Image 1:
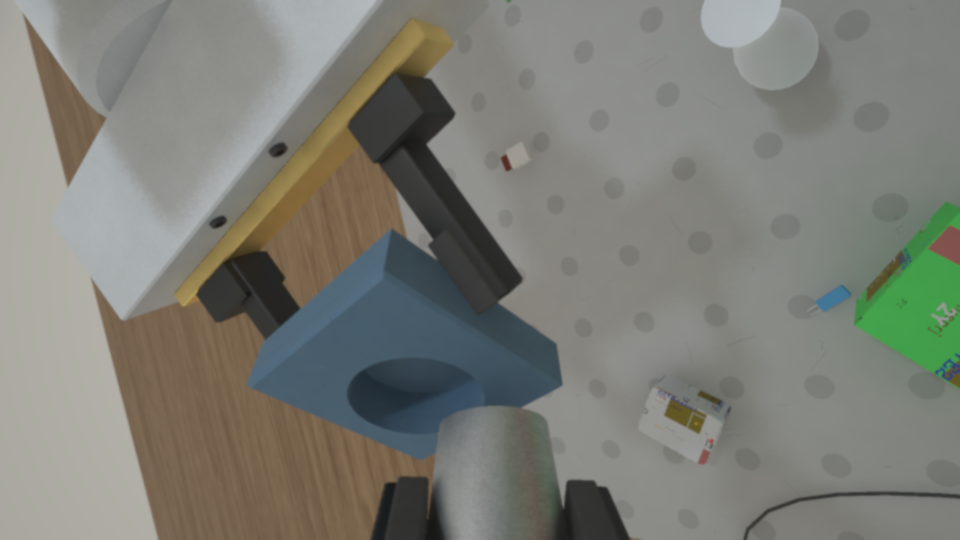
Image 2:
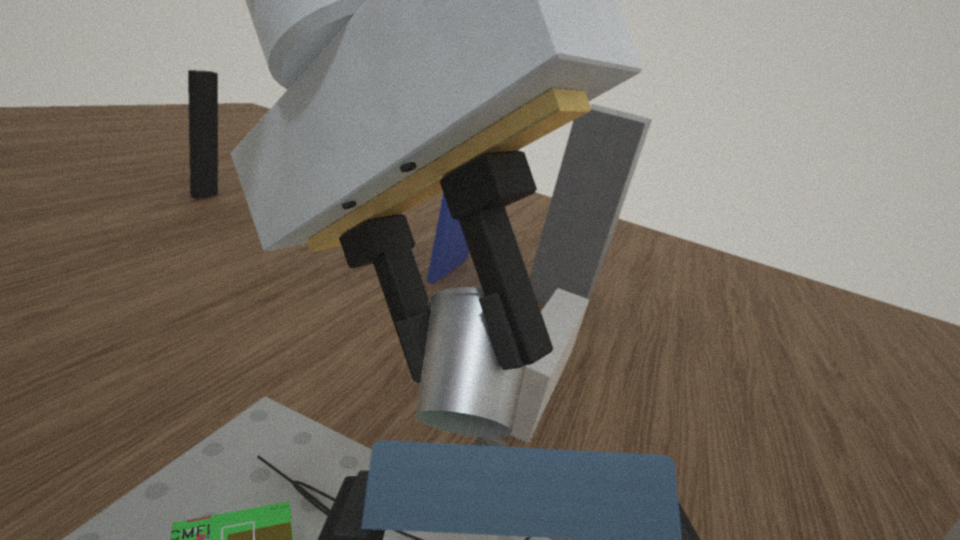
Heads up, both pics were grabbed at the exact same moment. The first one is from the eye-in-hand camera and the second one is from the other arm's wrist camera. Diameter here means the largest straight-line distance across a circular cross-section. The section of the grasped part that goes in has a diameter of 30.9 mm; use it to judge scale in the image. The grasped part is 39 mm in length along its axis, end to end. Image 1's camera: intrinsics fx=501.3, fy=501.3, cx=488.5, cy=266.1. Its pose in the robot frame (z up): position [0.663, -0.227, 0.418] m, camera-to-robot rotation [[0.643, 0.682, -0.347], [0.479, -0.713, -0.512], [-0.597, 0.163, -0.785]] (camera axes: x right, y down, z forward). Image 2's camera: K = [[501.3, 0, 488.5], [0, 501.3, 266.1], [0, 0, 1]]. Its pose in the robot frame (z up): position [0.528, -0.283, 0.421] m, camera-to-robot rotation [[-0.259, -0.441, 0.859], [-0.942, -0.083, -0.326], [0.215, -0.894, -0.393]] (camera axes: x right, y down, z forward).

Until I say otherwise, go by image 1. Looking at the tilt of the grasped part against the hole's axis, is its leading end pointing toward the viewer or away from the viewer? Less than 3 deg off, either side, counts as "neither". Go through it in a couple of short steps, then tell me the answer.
Leading end at [493, 427]
20 mm back along its center line: [495, 503]
If it were straight, that would be at [496, 498]
The difference has a component of 5.3 px away from the viewer
At about 1.65 px/mm, that's 5.3 / 1.65 = 3.2 mm
Its back end leans asin(3.2 / 20) = 9° that way, so its leading end points toward the viewer
So: toward

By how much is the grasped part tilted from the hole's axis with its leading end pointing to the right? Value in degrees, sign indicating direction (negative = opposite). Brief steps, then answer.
Leading end at [493, 427]
20 mm back along its center line: [495, 503]
If it were straight, that would be at [496, 498]
The difference has a component of 0.8 px to the right
At about 3.86 px/mm, that's 0.8 / 3.86 = 0.2 mm
Its back end leans asin(0.2 / 20) = 1° that way, so its leading end points to the left
So: -1

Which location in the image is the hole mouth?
[416, 399]

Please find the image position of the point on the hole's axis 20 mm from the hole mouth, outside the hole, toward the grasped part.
[410, 464]

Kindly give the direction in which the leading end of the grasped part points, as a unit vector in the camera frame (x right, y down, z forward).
[-0.02, -0.79, 0.61]

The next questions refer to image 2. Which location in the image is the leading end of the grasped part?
[463, 424]

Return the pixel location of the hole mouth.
[517, 456]

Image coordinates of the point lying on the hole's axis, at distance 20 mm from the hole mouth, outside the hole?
[519, 384]

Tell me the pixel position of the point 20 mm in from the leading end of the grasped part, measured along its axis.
[474, 365]

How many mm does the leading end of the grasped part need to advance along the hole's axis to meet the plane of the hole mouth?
9.3 mm

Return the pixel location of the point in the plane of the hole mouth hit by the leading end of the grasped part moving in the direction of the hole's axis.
[461, 456]

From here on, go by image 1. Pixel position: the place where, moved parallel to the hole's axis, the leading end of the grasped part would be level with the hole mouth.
[492, 399]
